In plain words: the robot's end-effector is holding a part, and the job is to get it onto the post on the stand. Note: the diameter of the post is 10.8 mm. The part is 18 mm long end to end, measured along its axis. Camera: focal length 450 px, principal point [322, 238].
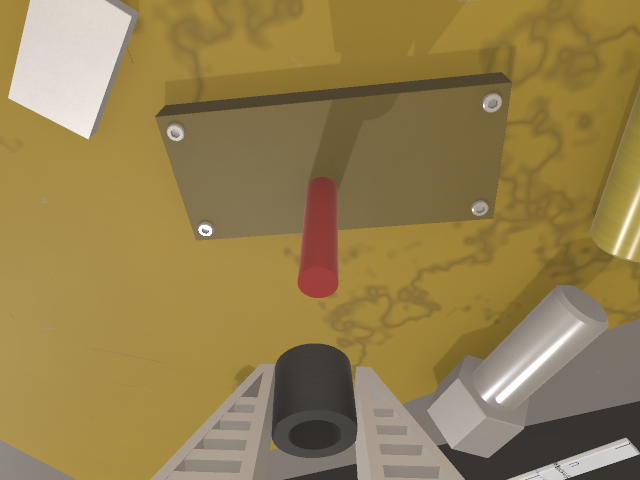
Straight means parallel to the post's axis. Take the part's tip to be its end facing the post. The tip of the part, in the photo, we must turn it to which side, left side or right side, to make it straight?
right
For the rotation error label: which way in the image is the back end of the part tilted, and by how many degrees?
Right, 4°
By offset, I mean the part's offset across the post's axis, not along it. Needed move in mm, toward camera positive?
14 mm
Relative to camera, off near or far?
Far
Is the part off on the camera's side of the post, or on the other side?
the other side
